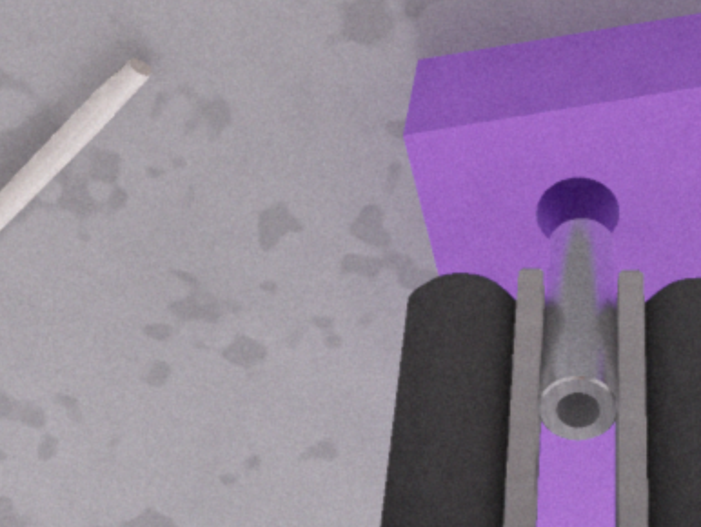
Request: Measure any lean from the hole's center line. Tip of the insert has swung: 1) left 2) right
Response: 2

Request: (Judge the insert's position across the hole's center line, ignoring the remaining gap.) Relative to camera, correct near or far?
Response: Far

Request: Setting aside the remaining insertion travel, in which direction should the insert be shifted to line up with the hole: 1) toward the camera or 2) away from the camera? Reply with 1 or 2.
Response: 2

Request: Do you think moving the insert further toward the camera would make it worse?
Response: Yes
